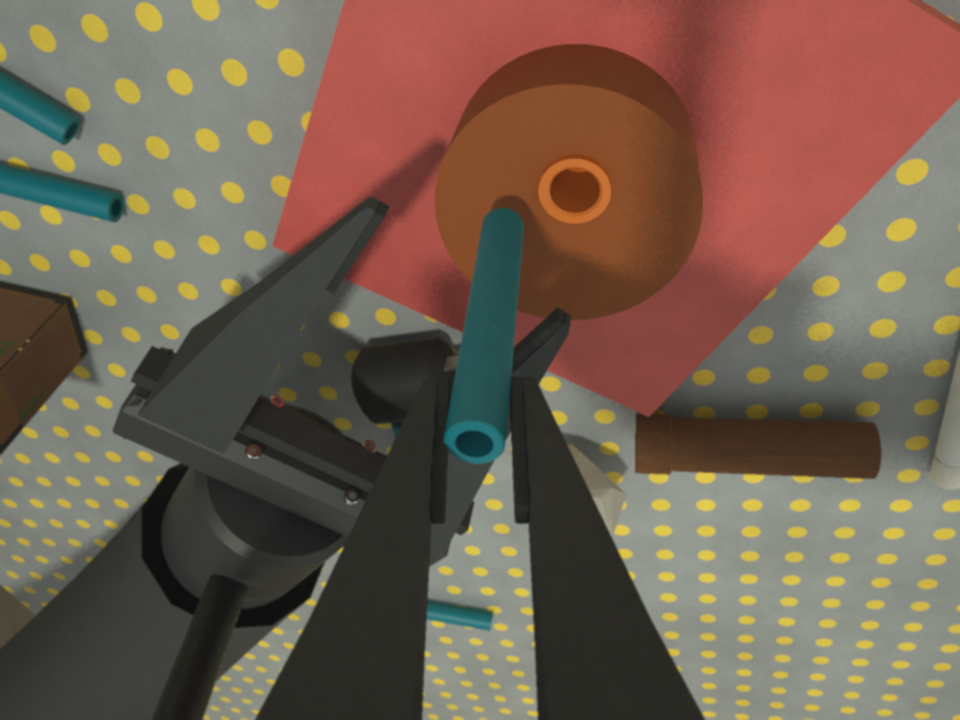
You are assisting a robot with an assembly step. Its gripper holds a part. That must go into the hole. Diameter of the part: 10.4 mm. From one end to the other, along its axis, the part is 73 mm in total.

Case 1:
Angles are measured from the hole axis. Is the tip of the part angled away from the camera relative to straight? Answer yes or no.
yes

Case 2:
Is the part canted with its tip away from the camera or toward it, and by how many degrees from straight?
Tip away from the camera, 3°

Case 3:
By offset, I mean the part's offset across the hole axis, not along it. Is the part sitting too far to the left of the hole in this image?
Yes

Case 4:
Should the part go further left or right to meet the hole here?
right

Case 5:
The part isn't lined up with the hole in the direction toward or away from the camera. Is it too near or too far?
Too far

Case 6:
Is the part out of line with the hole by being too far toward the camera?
No

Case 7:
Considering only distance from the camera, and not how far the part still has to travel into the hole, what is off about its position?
It is too far from the camera

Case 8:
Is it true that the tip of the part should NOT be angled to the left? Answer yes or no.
yes

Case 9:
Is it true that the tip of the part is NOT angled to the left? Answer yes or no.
no
